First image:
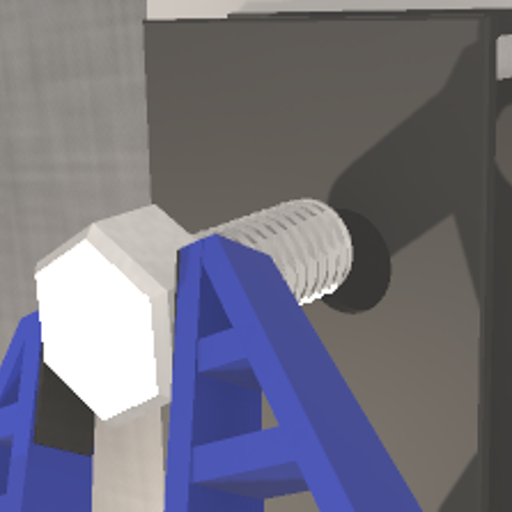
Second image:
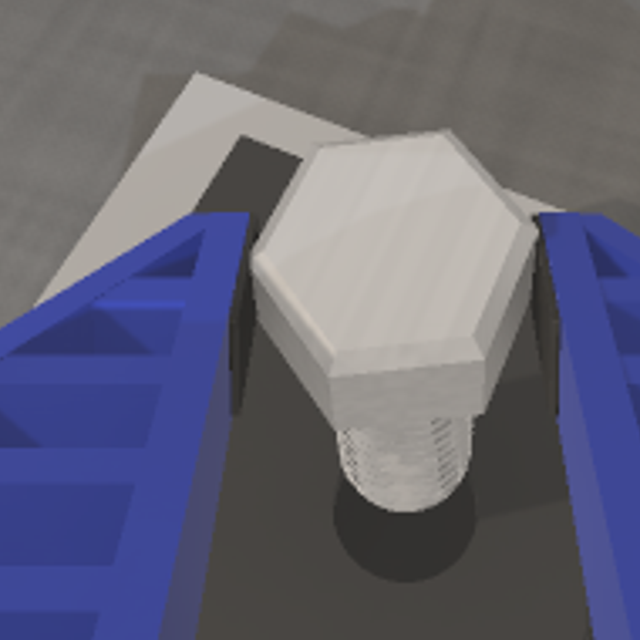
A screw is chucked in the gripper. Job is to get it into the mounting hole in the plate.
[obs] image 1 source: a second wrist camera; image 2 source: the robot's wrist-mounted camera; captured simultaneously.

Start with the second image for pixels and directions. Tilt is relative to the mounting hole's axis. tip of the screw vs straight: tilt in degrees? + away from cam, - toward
+2°

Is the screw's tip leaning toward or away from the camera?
It's leaning away from the camera.

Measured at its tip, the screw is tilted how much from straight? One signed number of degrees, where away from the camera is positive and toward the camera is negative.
+2°

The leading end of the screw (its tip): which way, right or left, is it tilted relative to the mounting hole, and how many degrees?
Right, 2°

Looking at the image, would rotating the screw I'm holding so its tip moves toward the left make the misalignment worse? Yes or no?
No

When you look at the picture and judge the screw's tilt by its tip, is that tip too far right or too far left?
The tip is too far right.

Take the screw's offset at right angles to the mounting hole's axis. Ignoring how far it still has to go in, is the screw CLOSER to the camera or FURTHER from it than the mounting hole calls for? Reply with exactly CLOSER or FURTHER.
FURTHER

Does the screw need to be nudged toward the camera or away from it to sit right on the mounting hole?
Toward it

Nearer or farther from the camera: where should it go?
nearer
